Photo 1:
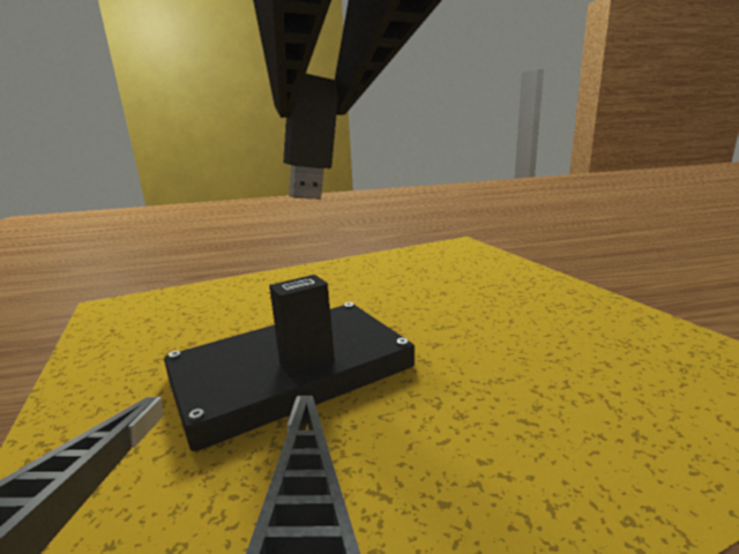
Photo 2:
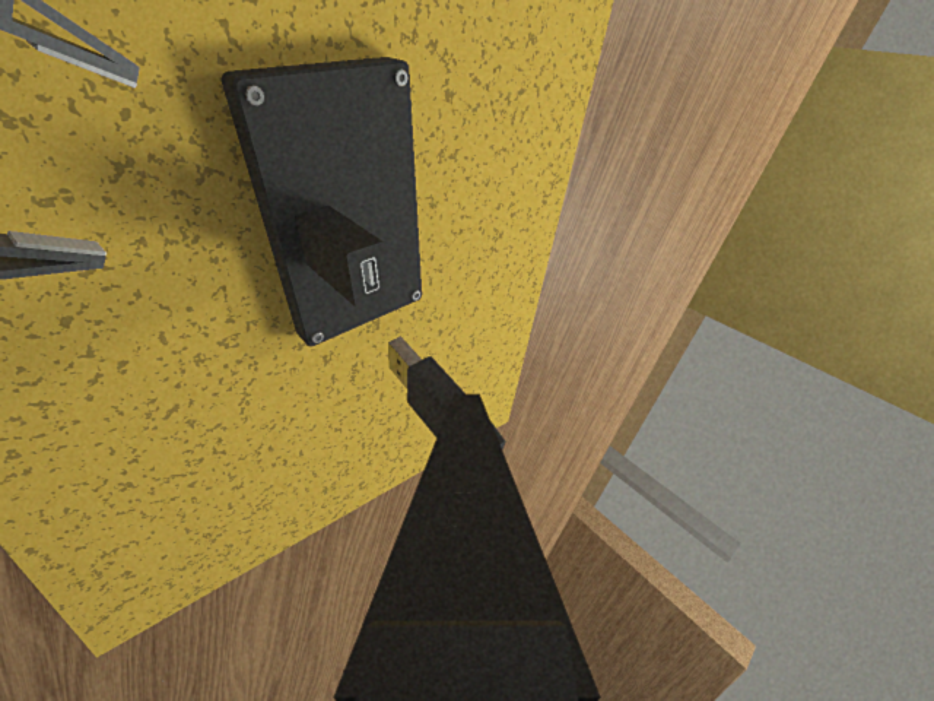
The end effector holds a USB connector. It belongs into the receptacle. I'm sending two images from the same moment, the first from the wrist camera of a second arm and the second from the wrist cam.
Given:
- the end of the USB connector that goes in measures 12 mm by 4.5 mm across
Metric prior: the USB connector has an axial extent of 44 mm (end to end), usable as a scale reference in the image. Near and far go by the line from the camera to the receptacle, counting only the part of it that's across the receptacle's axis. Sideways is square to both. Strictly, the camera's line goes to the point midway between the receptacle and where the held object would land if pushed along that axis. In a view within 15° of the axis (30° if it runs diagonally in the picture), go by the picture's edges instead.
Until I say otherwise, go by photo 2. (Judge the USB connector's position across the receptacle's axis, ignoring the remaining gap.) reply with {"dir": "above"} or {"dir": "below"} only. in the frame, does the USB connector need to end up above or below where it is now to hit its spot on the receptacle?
{"dir": "above"}
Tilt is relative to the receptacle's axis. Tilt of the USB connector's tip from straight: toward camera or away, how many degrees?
Toward, 8°
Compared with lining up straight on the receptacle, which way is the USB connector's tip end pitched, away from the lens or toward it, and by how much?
Toward the lens, 8°
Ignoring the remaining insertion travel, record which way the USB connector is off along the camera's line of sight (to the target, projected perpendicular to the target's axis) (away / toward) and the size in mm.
Toward, 9.0 mm
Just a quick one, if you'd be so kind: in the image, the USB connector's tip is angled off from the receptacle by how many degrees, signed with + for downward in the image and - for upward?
-7°
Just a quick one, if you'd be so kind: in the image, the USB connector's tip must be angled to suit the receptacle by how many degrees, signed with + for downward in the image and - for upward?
+7°
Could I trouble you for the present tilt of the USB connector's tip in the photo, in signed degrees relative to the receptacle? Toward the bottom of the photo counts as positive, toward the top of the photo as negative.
-7°
